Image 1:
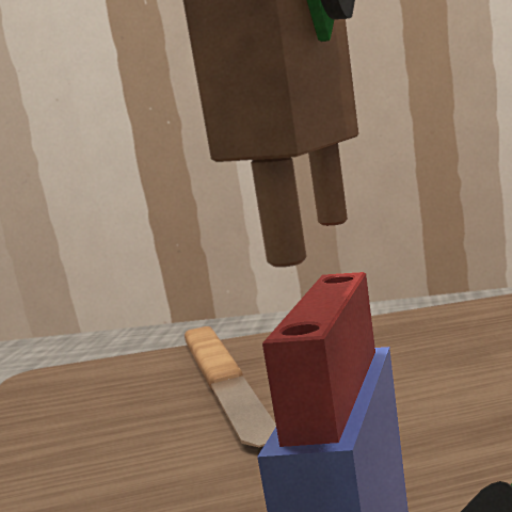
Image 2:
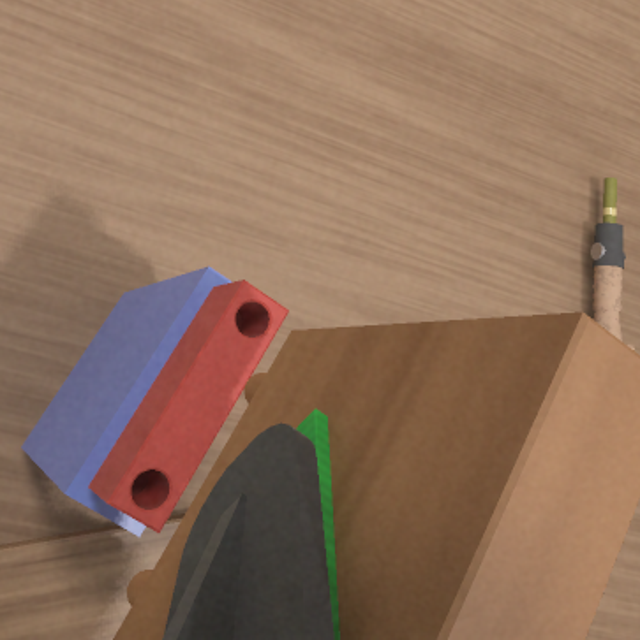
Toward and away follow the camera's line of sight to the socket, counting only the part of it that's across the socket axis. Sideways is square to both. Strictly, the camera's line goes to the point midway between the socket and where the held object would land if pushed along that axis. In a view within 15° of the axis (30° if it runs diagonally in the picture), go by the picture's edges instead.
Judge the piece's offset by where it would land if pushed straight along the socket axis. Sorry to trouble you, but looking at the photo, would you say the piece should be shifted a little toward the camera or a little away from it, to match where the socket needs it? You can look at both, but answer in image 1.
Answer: away

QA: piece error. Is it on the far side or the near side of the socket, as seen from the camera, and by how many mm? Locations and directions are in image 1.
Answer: Near side, 10.5 mm

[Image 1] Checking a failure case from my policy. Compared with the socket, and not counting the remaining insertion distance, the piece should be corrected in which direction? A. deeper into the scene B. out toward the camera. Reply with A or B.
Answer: A
